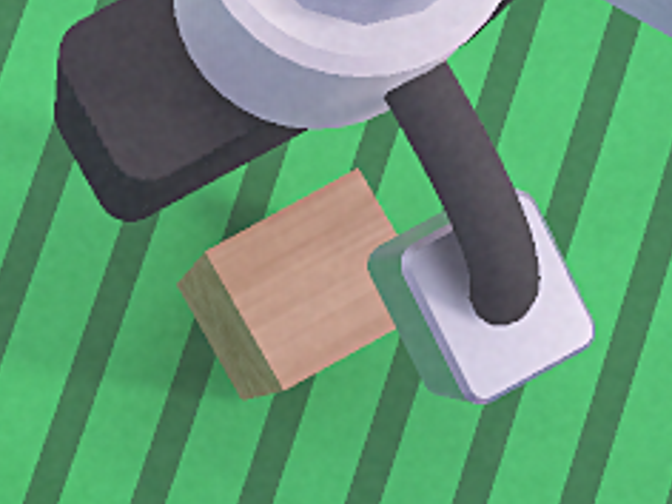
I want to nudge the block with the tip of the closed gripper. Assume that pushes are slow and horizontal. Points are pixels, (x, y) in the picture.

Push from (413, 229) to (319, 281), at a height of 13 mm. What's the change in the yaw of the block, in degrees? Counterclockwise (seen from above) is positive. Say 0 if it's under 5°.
0
